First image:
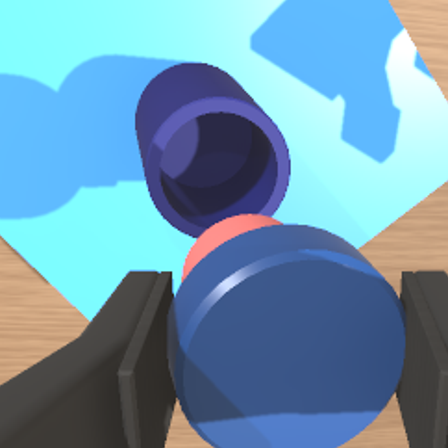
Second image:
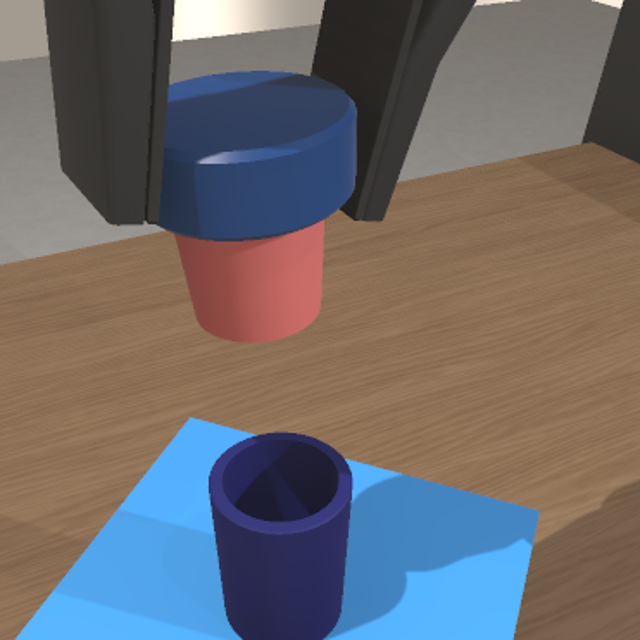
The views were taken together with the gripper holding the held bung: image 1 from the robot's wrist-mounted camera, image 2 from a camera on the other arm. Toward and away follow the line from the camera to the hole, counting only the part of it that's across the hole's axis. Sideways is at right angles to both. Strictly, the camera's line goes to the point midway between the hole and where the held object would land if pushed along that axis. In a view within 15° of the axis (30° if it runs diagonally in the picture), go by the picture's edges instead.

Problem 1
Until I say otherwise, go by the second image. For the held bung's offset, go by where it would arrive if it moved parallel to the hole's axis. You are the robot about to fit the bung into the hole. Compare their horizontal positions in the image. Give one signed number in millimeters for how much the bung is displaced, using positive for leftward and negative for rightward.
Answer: +3.2 mm

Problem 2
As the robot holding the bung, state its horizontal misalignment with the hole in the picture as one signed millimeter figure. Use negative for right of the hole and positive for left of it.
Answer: +3.2 mm

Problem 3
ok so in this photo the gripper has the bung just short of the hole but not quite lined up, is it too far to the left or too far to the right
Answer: too far to the left

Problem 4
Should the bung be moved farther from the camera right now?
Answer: No

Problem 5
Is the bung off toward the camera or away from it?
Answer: away

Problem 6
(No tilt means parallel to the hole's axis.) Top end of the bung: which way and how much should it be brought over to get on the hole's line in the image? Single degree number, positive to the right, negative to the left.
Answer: 3°

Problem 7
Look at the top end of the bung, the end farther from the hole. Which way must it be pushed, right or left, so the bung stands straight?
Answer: Right

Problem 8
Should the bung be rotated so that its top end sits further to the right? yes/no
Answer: yes
